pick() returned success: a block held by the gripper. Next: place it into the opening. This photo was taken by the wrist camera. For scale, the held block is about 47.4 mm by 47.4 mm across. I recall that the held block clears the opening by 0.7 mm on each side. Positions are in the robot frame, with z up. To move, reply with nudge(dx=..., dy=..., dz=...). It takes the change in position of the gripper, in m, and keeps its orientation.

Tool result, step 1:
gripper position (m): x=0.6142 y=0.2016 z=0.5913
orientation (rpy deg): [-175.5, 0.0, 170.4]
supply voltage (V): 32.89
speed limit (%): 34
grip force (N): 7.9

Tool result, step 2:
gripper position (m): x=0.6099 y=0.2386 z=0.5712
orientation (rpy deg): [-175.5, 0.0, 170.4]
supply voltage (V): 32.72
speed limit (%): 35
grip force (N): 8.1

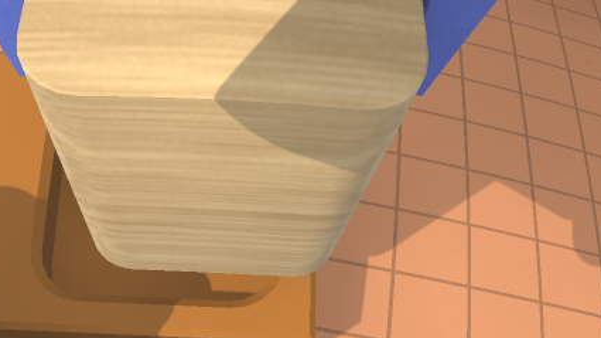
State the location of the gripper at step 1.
x=0.6142 y=0.2016 z=0.5913

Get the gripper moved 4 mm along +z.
nudge(dx=0.0000, dy=0.0000, dz=0.0040)
